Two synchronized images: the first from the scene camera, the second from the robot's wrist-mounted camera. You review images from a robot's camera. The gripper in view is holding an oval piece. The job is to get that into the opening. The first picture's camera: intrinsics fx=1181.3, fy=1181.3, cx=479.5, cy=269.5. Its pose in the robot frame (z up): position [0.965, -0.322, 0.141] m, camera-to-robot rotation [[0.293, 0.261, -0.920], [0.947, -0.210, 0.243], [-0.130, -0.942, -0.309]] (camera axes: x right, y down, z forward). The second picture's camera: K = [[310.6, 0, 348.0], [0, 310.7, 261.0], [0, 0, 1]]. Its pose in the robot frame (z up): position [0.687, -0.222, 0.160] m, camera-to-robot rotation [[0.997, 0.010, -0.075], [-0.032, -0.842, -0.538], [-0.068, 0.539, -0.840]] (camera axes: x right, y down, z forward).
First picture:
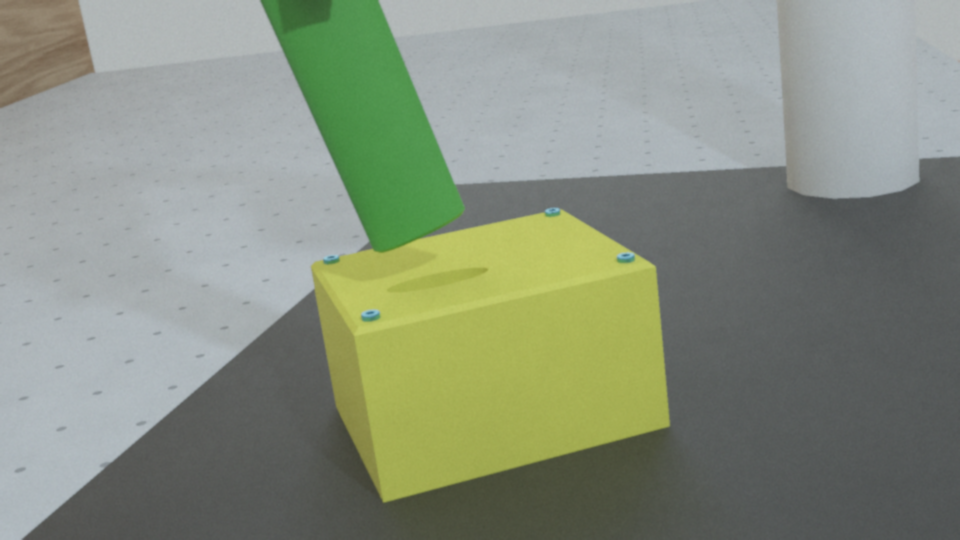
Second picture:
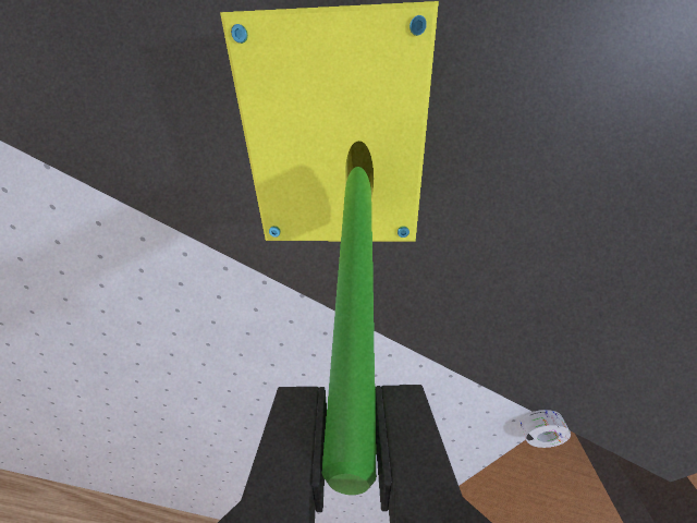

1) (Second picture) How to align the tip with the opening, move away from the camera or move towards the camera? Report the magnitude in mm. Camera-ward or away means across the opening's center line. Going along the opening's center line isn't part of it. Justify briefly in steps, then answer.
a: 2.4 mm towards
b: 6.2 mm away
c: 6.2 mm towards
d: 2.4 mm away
The second picture: tip at [358, 198], opening at [359, 179]
The first picture: tip at [421, 233], opening at [437, 279]
Let g be the gap along the axis, d the offset away from the second picture's camera, and s the offset to the right in the second picture
s ≈ 0.4 mm
In the second picture it looks 6.4 mm out along the axis: 0.31 g + 0.95 d = 6.4
In the first picture it looks 12.3 mm out along the axis: 0.95 g - 0.03 d - 0.31 s = 12.3
Solving: g = 13.2 mm, d = 2.4 mm
=> a

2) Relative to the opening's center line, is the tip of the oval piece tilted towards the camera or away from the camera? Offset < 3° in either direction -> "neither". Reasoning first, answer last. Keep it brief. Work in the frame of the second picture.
Tip at [358, 198]
50 mm back along its center line: [354, 326]
If it were straight, that would be at [347, 288]
The difference has a component of 42.5 px away from the camera
At about 3.45 px/mm, that's 42.5 / 3.45 = 12.3 mm
Its rear end leans asin(12.3 / 50) = 14° that way, so its tip points towards the camera
=> Towards

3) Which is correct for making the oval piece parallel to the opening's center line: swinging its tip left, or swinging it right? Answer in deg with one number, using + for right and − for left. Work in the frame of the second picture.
+3
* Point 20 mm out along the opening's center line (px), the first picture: [426, 205]
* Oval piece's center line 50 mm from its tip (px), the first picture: [342, 51]
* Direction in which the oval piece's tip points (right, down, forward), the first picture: [0.36, 0.85, 0.38]
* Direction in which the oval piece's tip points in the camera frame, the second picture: [0.04, -0.73, 0.68]
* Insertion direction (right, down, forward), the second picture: [0.07, -0.54, 0.84]
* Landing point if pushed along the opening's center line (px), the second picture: [359, 185]
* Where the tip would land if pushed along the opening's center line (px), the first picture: [428, 281]
